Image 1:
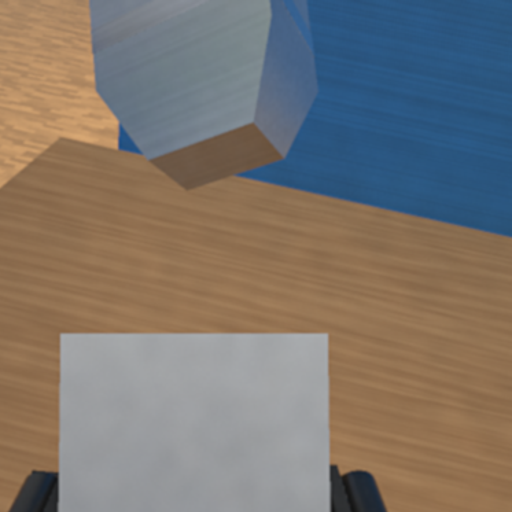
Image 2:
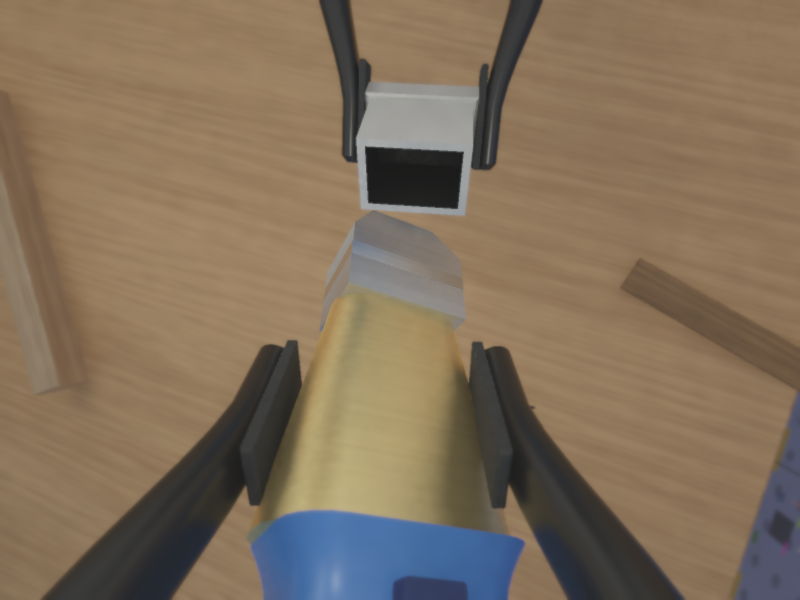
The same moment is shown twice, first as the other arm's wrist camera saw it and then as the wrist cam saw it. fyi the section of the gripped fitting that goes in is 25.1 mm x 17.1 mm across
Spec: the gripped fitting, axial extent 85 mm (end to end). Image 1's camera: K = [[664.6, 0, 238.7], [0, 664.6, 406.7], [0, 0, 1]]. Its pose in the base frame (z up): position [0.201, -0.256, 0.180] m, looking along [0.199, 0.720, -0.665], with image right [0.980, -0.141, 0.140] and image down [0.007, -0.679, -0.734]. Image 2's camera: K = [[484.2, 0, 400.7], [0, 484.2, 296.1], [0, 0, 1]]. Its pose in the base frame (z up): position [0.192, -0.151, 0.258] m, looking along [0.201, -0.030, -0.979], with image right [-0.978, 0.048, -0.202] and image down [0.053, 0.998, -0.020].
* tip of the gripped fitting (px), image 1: [217, 159]
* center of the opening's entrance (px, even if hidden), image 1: [199, 348]
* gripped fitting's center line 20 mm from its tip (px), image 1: [203, 24]
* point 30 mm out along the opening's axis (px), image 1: [198, 124]
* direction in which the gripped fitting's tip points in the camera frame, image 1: [0.10, 0.98, -0.15]
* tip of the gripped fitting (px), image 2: [393, 235]
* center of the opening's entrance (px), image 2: [413, 178]
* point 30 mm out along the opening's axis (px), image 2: [402, 248]
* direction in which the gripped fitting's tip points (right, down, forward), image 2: [0.01, -0.77, 0.64]
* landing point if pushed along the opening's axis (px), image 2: [404, 178]
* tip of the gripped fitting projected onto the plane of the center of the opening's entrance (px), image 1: [217, 348]

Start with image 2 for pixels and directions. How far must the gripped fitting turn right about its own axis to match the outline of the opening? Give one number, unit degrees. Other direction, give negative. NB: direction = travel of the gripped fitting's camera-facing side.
-26

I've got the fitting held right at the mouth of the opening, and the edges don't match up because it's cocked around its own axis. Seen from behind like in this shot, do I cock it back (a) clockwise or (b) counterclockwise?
b

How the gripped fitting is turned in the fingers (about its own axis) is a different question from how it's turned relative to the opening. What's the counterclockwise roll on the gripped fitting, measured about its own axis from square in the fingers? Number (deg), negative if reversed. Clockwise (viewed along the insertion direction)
-26

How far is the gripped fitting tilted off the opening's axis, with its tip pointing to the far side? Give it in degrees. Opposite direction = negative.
-4

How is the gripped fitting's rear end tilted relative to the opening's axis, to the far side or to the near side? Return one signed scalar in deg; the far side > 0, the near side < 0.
4

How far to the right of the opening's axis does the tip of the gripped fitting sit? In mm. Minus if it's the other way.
-2.4

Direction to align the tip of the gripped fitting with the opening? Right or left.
right
